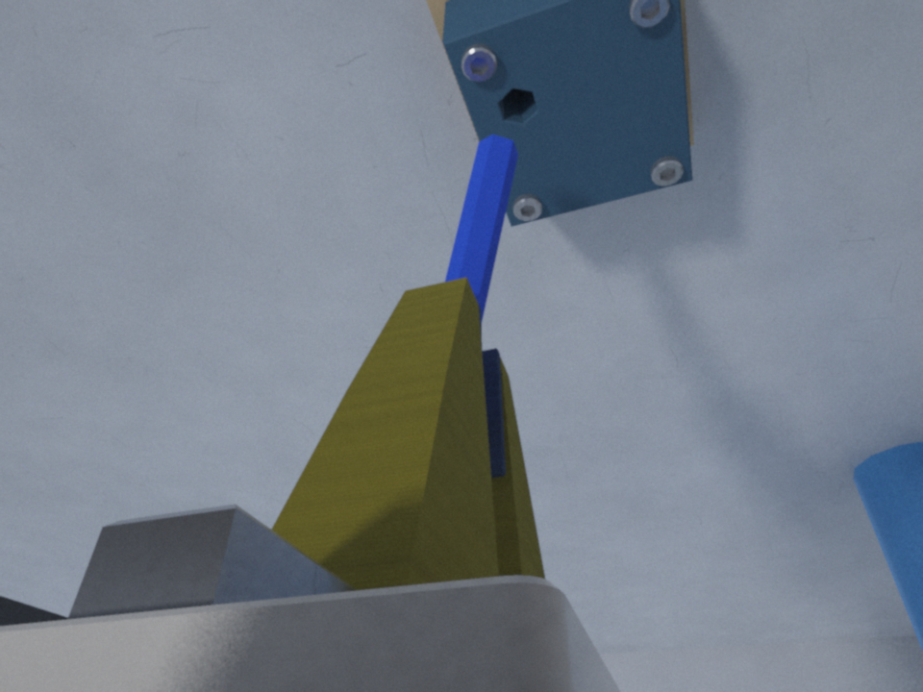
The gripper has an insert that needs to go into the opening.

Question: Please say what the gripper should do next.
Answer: Tilt the insert's tail end 13° right and 18° closer to the camera, pivoting on its tip. Turn it 2° counterclockwise, as seen from its tail end. Shift the insert 4.3 mm right. Then slide it straight in.

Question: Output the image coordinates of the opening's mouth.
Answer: [518, 107]

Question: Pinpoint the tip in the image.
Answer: [498, 148]

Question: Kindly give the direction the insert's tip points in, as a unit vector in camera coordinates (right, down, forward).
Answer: [0.21, -0.92, 0.32]

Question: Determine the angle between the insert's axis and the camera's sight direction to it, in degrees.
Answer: 53

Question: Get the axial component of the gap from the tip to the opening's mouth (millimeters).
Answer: 13.5

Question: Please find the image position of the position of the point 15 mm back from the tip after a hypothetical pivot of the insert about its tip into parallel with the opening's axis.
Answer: [500, 198]

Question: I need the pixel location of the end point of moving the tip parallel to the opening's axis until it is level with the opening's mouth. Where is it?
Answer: [497, 109]
